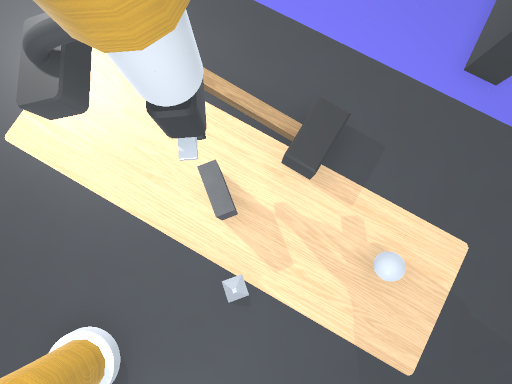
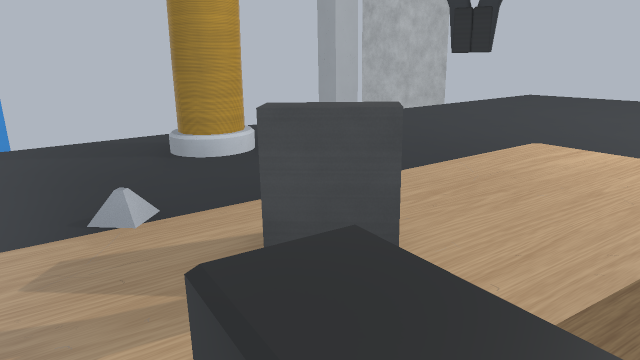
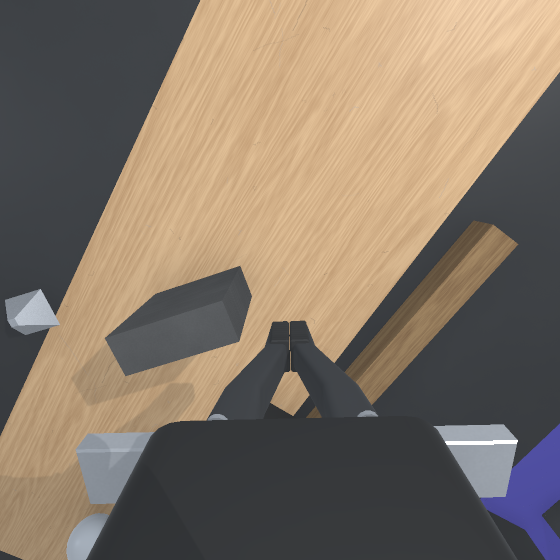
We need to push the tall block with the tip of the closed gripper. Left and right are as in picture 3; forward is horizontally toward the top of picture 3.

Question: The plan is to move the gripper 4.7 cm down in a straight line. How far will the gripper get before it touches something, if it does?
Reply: All the way
